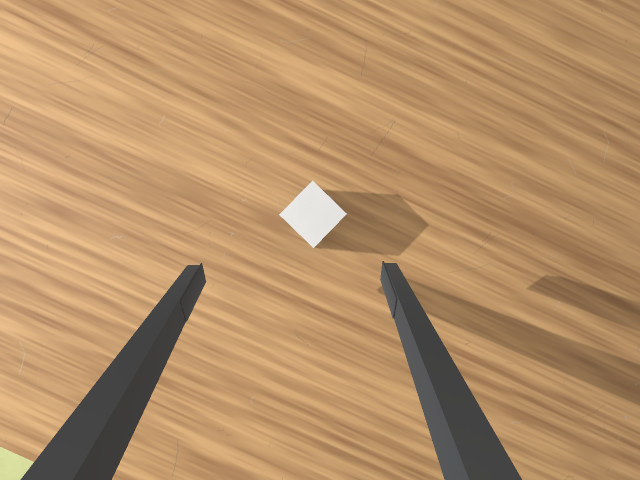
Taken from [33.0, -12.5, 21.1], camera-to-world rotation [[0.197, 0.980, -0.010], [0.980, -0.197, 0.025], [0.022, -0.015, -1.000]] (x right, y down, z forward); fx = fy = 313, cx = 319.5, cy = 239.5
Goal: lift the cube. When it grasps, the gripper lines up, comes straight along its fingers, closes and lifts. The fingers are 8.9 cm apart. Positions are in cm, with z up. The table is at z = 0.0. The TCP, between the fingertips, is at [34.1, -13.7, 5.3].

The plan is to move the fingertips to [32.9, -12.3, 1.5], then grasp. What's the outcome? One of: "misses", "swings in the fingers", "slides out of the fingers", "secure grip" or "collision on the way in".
slides out of the fingers

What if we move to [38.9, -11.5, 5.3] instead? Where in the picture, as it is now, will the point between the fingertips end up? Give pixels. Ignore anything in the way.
[354, 354]

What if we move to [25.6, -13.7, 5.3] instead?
[260, 106]

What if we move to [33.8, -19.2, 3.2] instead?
[199, 282]

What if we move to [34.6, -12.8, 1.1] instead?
[312, 269]

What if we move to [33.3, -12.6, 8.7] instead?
[310, 253]

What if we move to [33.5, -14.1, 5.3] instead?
[283, 261]
